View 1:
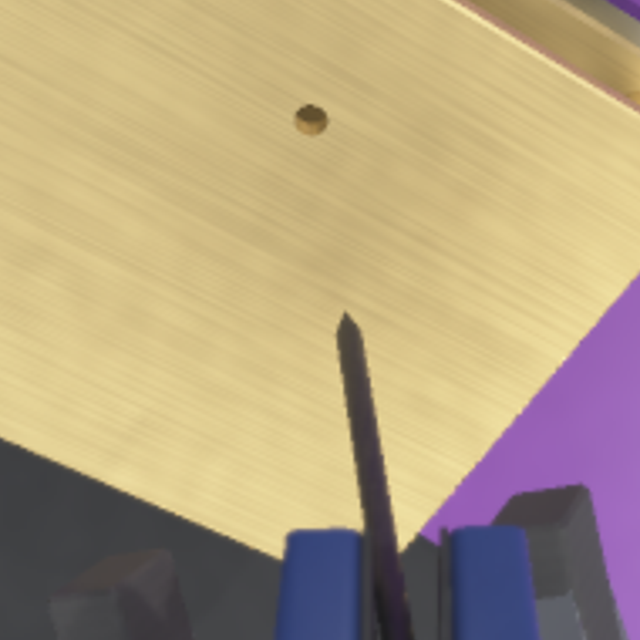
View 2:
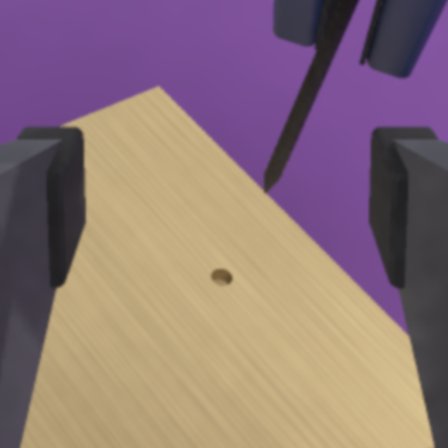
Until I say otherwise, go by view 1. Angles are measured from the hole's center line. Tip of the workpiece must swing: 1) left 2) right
2
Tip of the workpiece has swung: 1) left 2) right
1
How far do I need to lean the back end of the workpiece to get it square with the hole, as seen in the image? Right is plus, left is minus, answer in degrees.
-6.1°
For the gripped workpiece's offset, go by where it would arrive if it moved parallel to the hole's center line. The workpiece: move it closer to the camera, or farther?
Closer
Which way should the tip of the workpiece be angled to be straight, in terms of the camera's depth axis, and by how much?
Toward the camera, 1.6°
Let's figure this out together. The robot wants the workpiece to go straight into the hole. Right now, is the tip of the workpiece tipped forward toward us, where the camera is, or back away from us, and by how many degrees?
Back away from us, 1.6 degrees.
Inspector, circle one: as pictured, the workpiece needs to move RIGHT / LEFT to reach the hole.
Left
